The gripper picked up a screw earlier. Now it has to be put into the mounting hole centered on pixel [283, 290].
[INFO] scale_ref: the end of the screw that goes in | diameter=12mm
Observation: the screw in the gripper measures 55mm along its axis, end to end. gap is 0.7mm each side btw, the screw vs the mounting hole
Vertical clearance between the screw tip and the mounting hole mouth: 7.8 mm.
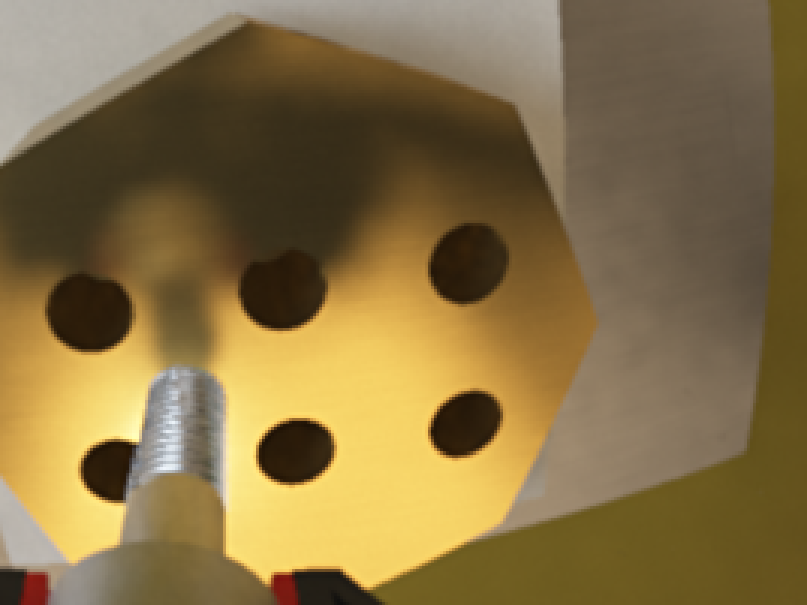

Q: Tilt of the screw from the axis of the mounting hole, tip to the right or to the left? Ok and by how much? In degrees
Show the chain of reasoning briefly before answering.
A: Tip at [186, 398]
30 mm back along its center line: [173, 533]
If it were straight, that would be at [189, 529]
The difference has a component of 16.6 px to the left
At about 8.97 px/mm, that's 16.6 / 8.97 = 1.9 mm
Its back end leans asin(1.9 / 30) = 4° that way, so its tip points to the right
Answer: Right, 4 deg
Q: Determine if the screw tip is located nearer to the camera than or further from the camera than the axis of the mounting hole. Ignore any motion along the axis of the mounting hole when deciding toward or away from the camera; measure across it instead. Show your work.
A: Tip at [186, 398], mounting hole at [283, 290]
Gap along the axis ≈ 7.8 mm
Pushed straight in, it lands at [186, 373]
Its miss has a component of 66.0 px further from the camera
Scale that way ≈ 6.01 px/mm
Offset = 66.0 / 6.01 = 11.0 mm
Answer: Further
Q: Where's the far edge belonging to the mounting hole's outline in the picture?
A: [288, 331]
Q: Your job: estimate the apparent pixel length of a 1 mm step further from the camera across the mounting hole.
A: 6.2
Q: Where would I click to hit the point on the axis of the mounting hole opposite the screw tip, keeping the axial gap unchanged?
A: [290, 311]
